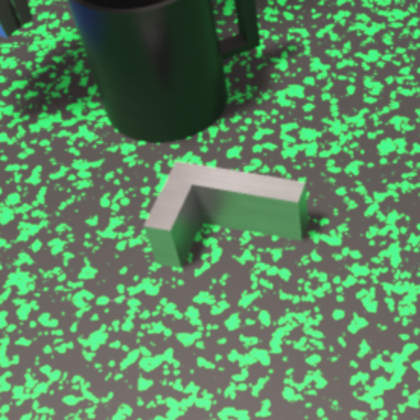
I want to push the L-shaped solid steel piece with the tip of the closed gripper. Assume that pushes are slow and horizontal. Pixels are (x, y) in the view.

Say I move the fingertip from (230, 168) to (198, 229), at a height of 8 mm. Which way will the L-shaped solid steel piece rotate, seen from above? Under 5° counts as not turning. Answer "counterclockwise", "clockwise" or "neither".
counterclockwise
